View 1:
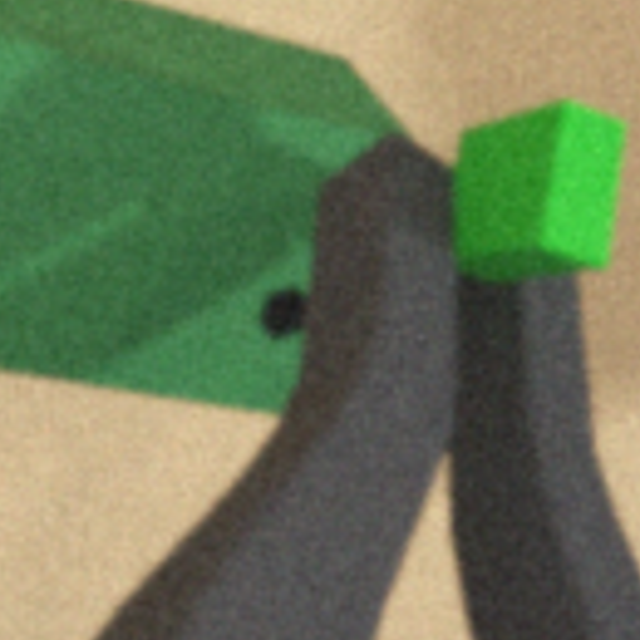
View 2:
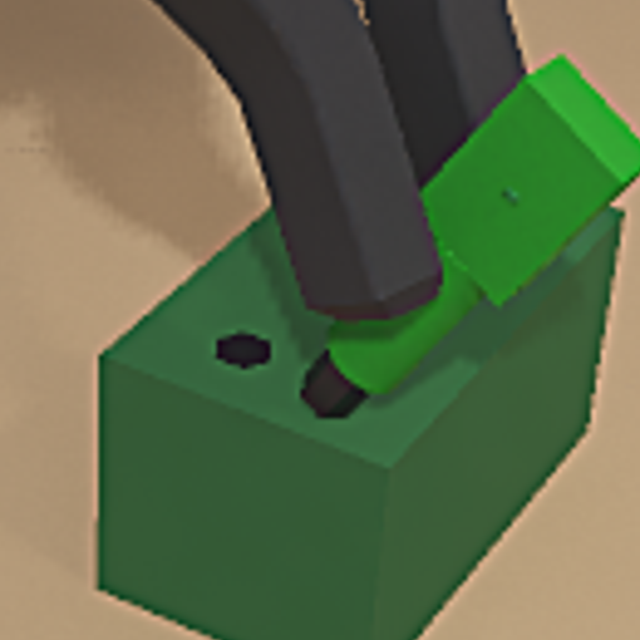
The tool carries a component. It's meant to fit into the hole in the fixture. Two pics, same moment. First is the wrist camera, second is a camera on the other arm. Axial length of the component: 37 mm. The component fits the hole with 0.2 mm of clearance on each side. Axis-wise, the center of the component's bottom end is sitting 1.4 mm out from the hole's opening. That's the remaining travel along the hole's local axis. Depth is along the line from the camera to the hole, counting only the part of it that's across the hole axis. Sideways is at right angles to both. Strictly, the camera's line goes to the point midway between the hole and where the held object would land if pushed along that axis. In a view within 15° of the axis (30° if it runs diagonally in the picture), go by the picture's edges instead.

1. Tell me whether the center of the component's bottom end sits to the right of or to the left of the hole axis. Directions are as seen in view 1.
Right
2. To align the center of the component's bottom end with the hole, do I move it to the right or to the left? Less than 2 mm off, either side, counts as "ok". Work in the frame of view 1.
Left
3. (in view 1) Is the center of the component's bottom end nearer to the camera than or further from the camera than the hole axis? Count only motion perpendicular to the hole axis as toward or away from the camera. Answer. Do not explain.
Nearer
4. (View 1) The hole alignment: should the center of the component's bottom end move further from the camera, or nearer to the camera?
Further
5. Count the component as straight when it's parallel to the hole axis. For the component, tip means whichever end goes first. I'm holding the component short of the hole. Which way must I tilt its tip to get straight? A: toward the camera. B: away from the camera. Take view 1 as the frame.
A
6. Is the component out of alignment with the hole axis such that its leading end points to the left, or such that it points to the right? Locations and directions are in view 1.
Left
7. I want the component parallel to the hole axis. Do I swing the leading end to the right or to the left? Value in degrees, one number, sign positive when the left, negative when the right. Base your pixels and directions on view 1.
-21.3
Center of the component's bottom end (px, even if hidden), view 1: (361, 227)
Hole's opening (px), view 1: (285, 312)
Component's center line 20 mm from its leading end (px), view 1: (467, 206)
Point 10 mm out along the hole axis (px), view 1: (313, 375)
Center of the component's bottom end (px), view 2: (324, 397)
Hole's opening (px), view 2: (243, 350)
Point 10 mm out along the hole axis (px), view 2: (249, 249)
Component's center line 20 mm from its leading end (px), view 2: (459, 255)
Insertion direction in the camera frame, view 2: [-0.08, 0.78, 0.62]
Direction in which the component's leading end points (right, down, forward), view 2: [-0.52, 0.50, 0.69]
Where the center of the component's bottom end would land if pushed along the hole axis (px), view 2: (322, 410)
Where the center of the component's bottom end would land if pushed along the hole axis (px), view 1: (357, 221)
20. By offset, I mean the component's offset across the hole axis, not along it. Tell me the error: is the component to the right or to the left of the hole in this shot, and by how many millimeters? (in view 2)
To the right, 6.9 millimeters
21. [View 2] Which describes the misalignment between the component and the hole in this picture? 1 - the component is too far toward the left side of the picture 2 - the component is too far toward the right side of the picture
2
